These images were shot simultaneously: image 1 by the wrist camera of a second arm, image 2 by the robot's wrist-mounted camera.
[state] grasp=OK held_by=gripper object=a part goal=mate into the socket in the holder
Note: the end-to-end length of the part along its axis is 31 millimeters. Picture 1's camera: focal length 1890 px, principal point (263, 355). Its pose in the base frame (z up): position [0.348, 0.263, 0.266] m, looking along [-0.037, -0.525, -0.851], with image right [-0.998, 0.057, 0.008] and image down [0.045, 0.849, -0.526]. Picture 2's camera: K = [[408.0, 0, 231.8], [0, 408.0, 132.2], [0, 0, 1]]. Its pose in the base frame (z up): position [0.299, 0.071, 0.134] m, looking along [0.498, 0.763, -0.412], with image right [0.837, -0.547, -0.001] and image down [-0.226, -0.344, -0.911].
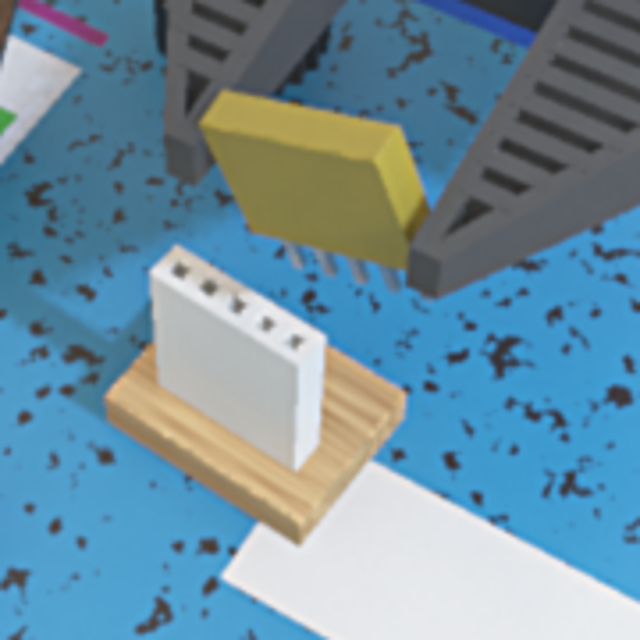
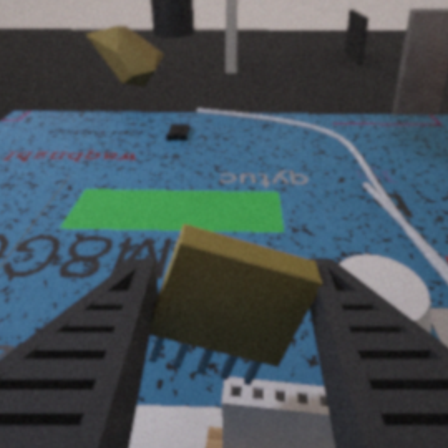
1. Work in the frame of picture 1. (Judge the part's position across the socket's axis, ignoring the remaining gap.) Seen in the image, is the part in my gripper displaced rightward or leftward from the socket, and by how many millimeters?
Rightward, 17.5 mm
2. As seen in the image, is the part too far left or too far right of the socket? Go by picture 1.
Too far right
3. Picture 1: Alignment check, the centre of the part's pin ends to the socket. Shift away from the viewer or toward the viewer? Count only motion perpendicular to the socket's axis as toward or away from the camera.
away
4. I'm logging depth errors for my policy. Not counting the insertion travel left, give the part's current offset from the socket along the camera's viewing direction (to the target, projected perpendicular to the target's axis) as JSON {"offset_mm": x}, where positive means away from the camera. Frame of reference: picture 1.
{"offset_mm": -4.5}
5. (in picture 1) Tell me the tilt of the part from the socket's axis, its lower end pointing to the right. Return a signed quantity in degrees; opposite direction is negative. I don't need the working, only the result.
19
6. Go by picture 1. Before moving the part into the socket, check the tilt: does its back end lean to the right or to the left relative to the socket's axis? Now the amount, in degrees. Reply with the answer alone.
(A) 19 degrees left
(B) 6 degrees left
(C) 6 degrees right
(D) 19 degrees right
A
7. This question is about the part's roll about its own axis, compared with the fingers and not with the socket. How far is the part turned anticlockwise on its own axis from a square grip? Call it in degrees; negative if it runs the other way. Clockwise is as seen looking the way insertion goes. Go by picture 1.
1
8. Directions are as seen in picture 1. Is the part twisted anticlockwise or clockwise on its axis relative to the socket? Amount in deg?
6 degrees anticlockwise
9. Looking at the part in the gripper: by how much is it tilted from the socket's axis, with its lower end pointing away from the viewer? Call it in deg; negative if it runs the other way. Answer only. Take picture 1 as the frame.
-6
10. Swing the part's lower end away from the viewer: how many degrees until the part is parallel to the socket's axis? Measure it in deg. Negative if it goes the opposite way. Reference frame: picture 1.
6
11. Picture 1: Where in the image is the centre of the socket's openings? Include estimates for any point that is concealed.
(236, 304)
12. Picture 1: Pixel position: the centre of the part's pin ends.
(363, 280)
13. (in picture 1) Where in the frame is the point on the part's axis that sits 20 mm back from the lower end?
(321, 182)
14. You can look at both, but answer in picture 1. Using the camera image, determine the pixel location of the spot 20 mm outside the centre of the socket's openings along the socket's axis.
(236, 222)
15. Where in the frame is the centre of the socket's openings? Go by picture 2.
(280, 395)
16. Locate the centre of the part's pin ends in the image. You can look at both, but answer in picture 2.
(200, 370)
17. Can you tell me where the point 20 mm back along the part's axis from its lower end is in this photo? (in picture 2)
(232, 297)
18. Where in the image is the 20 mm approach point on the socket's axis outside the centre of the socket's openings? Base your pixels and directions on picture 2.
(285, 333)
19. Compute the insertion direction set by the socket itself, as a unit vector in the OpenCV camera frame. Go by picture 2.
[0.00, 0.91, 0.41]
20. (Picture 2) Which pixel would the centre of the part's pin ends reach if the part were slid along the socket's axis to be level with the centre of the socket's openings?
(202, 413)
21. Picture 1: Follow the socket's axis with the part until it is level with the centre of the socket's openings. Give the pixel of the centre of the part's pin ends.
(358, 336)
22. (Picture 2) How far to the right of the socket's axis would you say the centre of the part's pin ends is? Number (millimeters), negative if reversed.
-17.5
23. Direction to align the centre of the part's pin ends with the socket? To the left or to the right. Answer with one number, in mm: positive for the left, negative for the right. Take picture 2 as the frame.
-17.5
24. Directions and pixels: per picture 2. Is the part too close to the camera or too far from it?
Too close
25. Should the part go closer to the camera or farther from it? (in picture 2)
Farther
